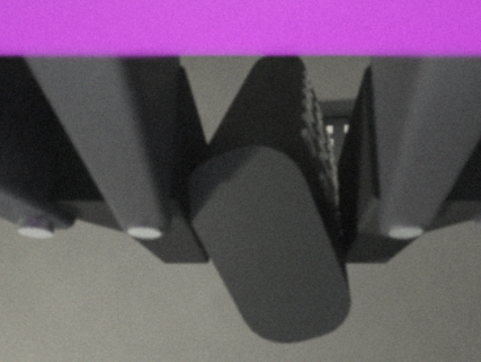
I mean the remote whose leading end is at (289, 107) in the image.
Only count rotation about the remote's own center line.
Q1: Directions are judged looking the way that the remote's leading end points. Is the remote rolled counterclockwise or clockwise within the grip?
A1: counterclockwise
